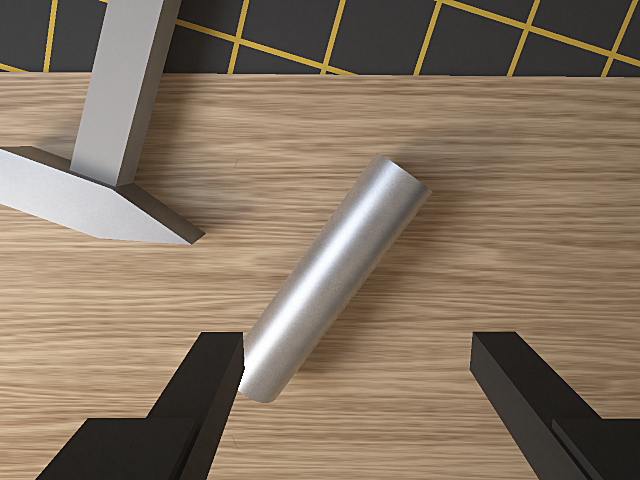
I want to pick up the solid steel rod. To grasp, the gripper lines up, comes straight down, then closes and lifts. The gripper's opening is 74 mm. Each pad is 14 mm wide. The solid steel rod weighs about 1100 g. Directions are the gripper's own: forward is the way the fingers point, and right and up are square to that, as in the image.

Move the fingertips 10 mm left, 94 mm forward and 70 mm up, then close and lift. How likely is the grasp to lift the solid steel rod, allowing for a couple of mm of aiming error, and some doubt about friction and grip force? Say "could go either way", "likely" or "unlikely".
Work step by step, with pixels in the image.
Open fingertips: (252, 134) and (397, 133)
Their height above the table: 13 mm
Way in: clear.
Between the pads: nothing. They close 3 mm to the side of it.
Answer: unlikely
